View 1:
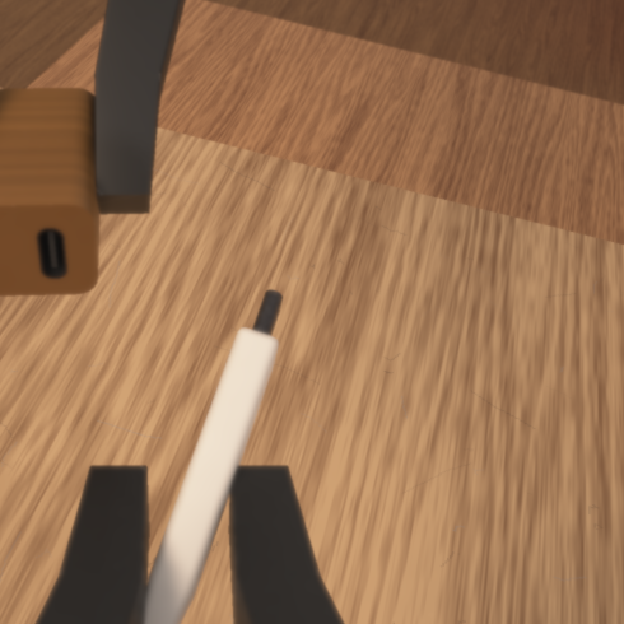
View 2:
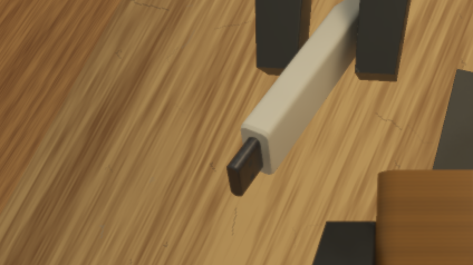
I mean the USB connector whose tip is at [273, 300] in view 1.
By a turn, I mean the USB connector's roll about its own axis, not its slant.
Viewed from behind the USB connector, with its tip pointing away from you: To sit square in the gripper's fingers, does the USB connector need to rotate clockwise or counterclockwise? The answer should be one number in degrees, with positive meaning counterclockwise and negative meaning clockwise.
-1
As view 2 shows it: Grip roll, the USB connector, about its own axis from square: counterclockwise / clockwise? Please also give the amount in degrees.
Clockwise, 1°
